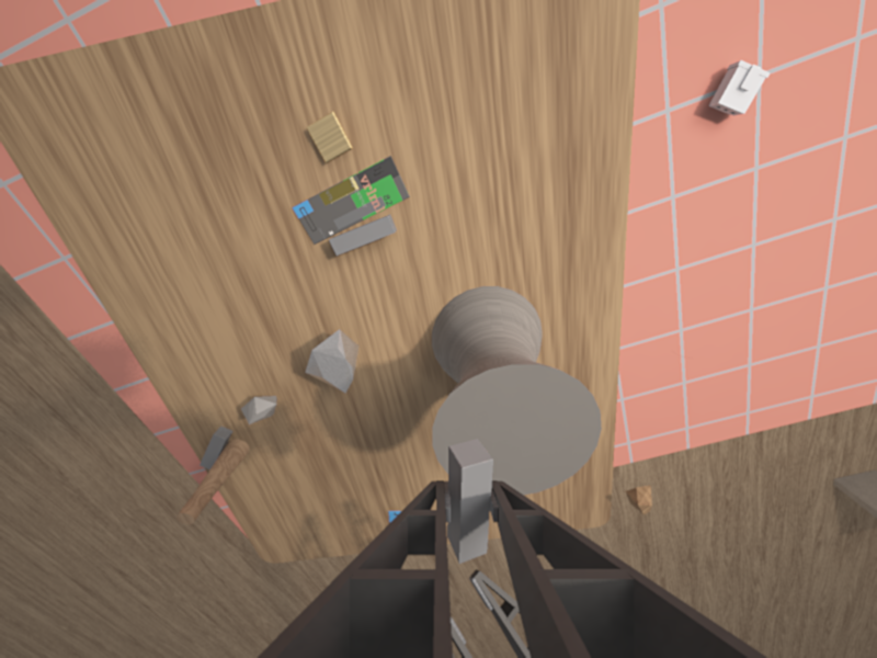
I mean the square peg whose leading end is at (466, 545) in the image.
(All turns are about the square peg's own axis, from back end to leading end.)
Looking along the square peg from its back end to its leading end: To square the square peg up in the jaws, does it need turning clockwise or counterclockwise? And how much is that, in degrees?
Clockwise, 21.0°

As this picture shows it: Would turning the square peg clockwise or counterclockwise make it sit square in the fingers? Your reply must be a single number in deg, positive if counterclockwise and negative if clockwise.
-21.0

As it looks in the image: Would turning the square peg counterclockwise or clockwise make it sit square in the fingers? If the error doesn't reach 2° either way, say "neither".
Clockwise

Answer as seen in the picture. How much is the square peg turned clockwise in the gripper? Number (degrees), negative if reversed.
-21.0
